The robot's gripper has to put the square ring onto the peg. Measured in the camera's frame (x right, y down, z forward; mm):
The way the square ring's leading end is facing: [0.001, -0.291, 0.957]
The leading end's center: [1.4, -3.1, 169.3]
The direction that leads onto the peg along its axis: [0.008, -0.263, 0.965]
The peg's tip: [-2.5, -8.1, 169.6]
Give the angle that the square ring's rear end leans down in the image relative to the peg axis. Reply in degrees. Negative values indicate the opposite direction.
2
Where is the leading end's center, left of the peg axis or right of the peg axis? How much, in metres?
Right, 0.0040 m
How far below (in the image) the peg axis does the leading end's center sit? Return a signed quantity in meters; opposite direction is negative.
0.0047
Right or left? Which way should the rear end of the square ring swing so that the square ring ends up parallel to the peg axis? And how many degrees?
0°
